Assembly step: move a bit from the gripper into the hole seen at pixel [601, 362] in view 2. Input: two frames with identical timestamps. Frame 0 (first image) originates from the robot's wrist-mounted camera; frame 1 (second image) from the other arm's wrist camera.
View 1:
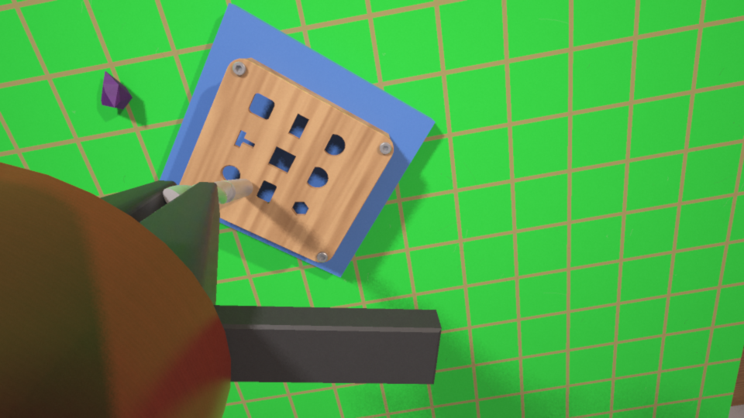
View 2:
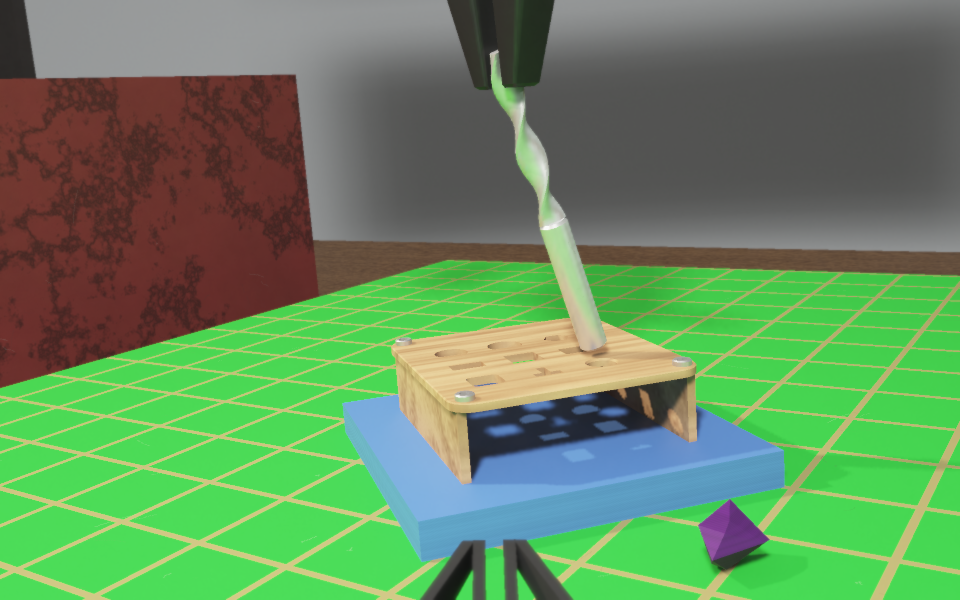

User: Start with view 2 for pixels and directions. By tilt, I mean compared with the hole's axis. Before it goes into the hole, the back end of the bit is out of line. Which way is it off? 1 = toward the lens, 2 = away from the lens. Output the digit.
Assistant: 1
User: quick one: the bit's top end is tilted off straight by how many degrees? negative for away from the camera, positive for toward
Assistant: +11°
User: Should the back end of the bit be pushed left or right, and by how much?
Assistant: Right, 14°
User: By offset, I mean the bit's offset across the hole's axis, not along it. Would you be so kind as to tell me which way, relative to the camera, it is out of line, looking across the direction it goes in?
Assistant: Away from the camera
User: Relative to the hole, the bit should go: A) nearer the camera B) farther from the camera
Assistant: A
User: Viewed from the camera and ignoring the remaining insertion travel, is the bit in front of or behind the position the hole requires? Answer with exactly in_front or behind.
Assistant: behind
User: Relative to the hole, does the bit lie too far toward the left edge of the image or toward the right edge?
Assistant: It lies too far toward the left edge.
